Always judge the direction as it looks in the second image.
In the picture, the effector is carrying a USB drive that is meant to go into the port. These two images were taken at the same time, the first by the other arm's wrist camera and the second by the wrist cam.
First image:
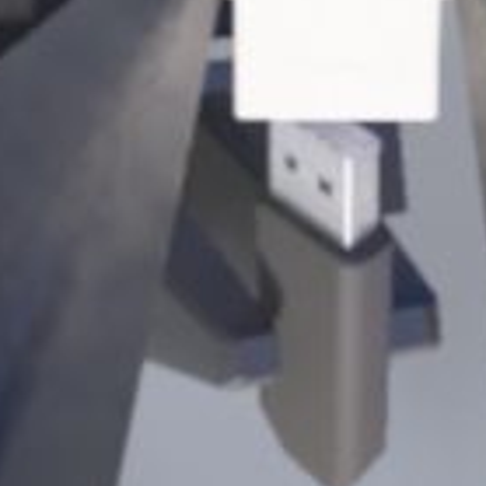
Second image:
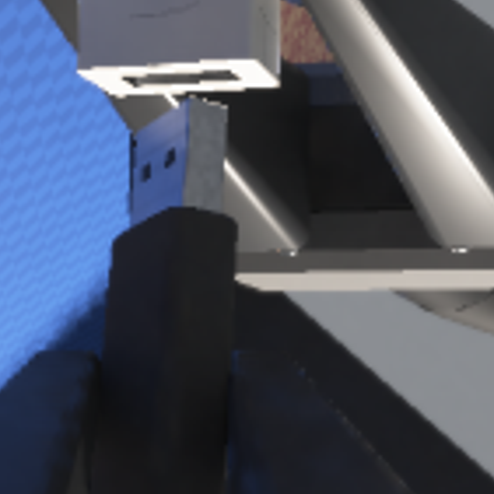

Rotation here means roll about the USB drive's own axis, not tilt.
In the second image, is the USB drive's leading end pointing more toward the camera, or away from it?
away

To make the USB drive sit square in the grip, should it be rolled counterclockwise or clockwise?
counterclockwise

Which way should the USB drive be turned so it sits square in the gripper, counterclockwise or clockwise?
counterclockwise
